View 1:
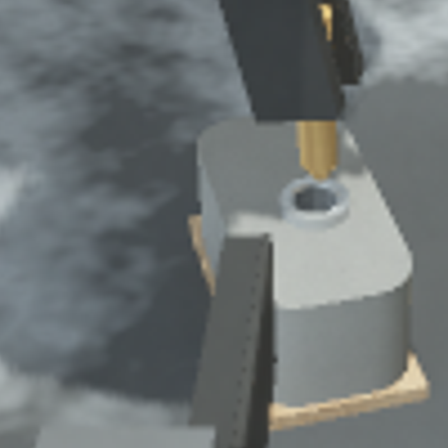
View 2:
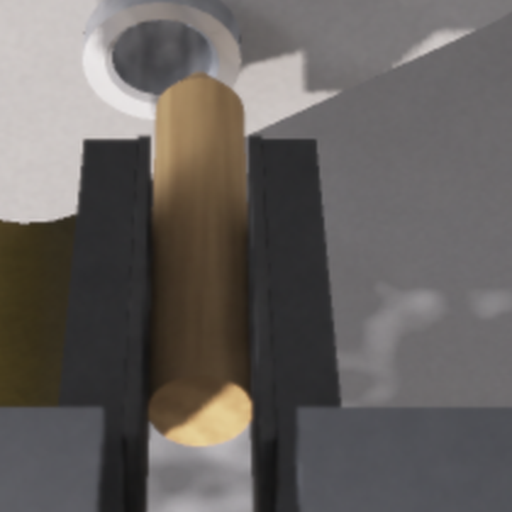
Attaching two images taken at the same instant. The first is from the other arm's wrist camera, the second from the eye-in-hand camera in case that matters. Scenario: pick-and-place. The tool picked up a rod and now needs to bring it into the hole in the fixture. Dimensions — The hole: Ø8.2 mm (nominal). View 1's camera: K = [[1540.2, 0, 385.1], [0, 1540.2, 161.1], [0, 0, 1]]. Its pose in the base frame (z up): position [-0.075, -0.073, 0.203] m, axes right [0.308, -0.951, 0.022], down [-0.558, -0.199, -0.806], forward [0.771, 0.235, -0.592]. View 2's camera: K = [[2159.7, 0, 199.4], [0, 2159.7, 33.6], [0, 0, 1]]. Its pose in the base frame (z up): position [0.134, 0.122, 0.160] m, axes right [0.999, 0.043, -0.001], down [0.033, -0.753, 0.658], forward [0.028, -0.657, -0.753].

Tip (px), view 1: (320, 180)
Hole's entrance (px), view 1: (315, 197)
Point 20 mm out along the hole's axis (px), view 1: (314, 107)
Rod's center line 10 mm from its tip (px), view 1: (317, 135)
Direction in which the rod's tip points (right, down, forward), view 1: [0.02, 0.81, 0.58]
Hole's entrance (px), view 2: (162, 62)
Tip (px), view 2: (199, 78)
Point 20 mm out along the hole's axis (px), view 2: (158, 242)
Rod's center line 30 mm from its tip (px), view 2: (199, 353)
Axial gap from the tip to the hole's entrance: 1.9 mm
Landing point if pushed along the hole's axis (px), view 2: (199, 63)
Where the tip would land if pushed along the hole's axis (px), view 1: (320, 188)

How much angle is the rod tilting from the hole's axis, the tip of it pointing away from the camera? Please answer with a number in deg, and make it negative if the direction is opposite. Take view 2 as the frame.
3

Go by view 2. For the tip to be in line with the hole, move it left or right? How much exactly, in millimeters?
Left, 3.1 mm

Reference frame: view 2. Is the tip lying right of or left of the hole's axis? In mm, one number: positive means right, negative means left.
3.1
